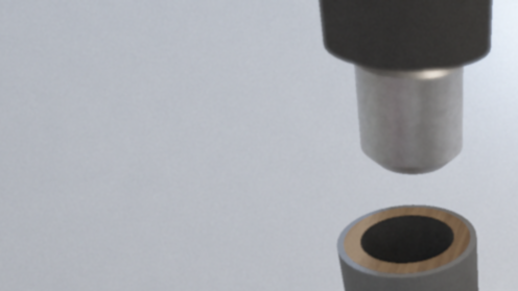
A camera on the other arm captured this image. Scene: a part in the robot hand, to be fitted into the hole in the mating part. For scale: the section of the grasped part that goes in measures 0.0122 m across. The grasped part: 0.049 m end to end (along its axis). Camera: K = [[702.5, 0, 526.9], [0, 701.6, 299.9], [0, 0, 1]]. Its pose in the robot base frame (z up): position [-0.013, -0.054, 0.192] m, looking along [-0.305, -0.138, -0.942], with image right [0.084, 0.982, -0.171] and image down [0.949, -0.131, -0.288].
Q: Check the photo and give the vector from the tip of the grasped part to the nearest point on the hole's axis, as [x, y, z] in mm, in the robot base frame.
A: [-0.9, -1.8, -0.2]
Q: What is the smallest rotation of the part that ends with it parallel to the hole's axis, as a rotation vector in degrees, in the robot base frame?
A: [2, 0, 2]
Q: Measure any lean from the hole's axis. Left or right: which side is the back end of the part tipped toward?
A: Right
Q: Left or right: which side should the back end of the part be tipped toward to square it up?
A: Left
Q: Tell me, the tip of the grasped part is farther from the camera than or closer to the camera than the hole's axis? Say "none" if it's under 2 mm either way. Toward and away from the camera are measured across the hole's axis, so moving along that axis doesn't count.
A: none
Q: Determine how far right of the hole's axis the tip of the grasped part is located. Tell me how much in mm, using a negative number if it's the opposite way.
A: 1.6
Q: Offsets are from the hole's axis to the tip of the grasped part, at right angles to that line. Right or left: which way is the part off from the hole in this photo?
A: It's off to the right.
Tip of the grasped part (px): [412, 158]
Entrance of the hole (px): [407, 238]
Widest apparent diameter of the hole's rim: 94 px
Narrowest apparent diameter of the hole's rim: 48 px
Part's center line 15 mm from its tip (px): [408, 34]
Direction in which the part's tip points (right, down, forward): [-0.07, 0.80, 0.60]
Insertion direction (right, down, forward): [-0.02, 0.80, 0.60]
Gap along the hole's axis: 12.1 mm
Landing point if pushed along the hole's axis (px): [419, 242]
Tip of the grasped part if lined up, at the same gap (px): [399, 155]
